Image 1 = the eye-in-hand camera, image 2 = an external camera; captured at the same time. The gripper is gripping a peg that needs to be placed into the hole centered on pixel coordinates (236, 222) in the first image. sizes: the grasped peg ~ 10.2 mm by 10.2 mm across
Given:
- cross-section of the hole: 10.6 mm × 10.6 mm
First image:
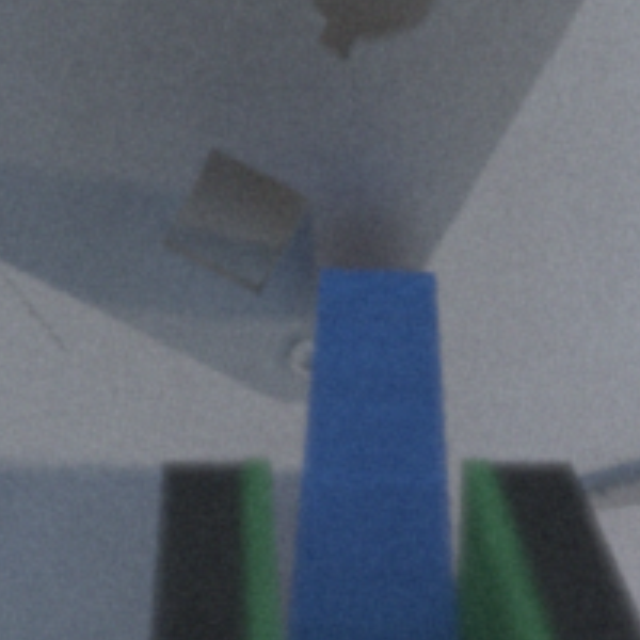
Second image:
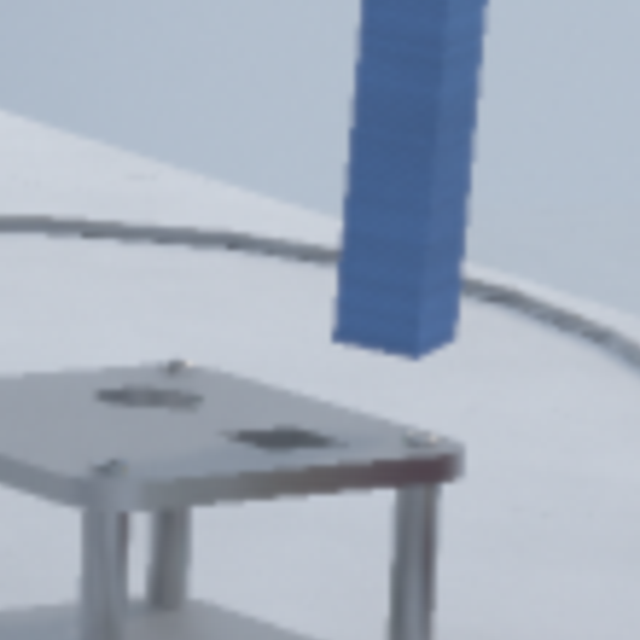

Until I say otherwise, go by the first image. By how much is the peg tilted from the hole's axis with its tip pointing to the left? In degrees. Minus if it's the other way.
-5
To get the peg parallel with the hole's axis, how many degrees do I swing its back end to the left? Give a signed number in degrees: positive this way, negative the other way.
-5
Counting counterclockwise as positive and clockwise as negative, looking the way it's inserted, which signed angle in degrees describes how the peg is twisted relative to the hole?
28°
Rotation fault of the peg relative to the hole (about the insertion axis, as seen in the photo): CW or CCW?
CCW
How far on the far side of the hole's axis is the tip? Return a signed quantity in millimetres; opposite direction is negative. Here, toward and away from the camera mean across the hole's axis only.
9
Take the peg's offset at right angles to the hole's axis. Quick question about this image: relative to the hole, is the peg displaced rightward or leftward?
It's displaced rightward.
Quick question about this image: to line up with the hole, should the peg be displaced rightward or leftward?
It should be displaced leftward.
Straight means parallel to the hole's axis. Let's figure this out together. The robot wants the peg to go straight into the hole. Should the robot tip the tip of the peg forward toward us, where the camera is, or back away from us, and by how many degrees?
Back away from us, 4 degrees.
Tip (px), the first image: [376, 323]
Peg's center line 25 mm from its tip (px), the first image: [374, 443]
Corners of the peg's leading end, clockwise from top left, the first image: [320, 269], [435, 271], [430, 377], [318, 373]
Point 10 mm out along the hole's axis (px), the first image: [237, 251]
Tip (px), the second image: [394, 341]
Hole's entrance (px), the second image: [283, 439]
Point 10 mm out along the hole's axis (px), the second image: [287, 347]
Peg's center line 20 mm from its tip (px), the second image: [410, 163]
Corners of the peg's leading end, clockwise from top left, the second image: [331, 342], [373, 323], [456, 340], [416, 360]
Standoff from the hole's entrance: 10 mm
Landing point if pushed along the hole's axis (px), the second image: [390, 430]
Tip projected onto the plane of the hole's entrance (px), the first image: [368, 292]
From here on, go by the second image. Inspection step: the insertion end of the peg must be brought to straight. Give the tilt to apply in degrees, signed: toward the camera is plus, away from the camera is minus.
6°
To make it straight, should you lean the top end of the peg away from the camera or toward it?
away
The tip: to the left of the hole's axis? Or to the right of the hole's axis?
Right
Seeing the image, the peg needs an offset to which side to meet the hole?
The left
